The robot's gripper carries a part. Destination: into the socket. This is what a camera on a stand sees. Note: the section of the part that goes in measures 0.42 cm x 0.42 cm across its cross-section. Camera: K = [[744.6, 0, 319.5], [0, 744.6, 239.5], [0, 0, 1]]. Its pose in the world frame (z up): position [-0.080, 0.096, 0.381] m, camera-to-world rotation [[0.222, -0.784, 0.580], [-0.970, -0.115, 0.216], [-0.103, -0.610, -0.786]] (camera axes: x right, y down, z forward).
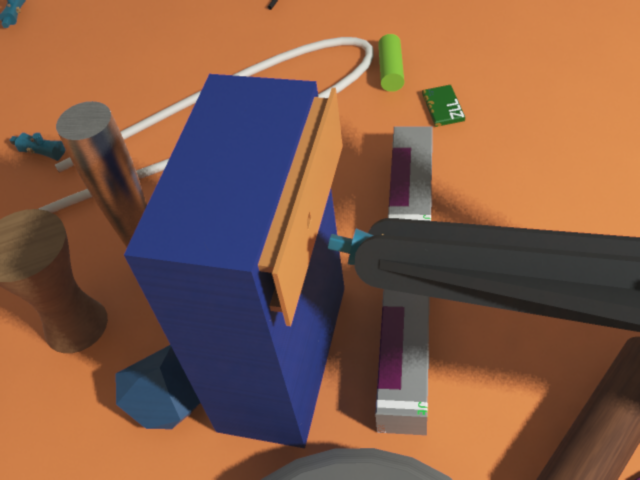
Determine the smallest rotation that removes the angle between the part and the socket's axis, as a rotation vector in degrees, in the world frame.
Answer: [-11, 0, 0]
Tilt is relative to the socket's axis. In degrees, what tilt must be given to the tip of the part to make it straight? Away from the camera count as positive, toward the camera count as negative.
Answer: +8°
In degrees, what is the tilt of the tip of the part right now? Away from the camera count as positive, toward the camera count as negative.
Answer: -8°
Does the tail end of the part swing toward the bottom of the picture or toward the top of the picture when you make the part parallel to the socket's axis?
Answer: Up
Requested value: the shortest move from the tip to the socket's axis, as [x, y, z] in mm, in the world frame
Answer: [7.5, 0.0, 0.0]
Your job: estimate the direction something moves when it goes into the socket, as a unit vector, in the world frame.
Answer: [0.00, 1.00, 0.00]
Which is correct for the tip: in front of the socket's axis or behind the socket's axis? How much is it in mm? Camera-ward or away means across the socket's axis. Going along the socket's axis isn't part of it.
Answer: In front, 4.5 mm
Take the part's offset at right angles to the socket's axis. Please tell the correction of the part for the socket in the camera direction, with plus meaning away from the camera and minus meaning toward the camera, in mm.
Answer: +4.5 mm
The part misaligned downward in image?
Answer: Yes
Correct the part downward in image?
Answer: No
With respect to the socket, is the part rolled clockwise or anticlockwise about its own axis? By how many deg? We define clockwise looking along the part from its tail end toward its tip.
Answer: Unclear from this view: probably between 55 deg clockwise and 18 deg clockwise. I'd look again from closer, or from another side.
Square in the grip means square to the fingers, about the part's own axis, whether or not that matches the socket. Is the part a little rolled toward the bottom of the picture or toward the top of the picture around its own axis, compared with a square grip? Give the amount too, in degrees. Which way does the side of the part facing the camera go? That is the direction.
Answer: Unclear from this view: probably between 6 deg up and 30 deg down. I'd look again from closer, or from another side.
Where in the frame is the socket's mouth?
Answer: (309, 220)
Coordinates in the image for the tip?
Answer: (329, 241)
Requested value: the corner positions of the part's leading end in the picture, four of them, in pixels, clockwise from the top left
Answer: (331, 232), (329, 244), (327, 249), (329, 238)
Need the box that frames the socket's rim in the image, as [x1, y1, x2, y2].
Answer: [306, 210, 311, 230]
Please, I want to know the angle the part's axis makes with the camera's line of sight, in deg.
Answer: 87 deg
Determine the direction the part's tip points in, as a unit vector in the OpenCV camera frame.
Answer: [-0.97, -0.23, 0.07]
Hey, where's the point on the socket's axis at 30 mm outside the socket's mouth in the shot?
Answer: (398, 230)
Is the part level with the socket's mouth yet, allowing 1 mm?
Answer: No
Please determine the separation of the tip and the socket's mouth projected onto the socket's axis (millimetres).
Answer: 8.7 mm
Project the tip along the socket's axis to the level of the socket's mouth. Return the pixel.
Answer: (303, 238)
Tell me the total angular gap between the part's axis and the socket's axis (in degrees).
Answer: 11 deg
